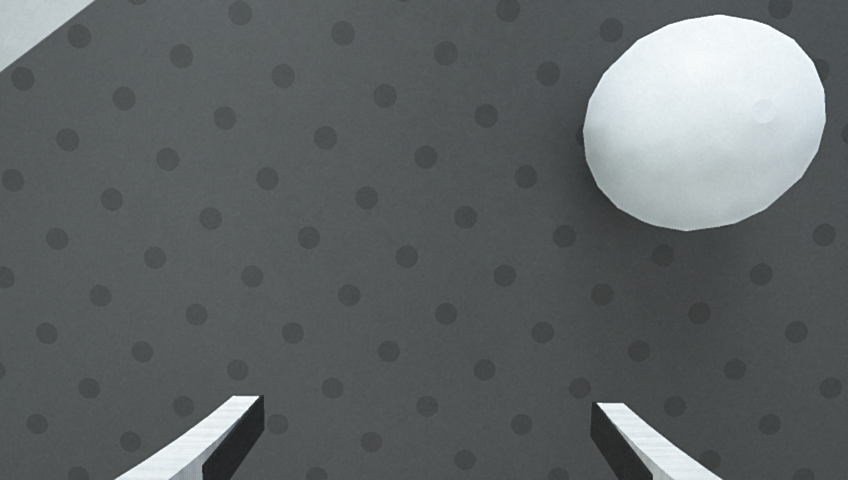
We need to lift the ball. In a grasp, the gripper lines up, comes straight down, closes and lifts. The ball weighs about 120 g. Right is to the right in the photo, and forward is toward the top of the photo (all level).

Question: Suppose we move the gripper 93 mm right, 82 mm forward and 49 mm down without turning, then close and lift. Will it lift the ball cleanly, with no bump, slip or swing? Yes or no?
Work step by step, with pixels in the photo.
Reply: Open fingertips: (575, 118) and (823, 121)
Their height above the table: 46 mm
Way in: clear.
The fingers overlap it by 27 mm from their tips.
Width at the pads: 70 mm
Once gripped, the pads press on it about 10° from head-on.
Weight: about 120 g
Center of mass: (690, 128), 2 mm horizontally from the middle of where it's gripped
The pads can hold that.
Answer: Yes

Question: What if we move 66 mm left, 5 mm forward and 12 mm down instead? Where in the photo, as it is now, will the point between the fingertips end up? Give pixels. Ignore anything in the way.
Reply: (196, 376)

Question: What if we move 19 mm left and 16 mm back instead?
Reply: (354, 472)

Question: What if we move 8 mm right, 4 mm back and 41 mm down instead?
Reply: (450, 370)
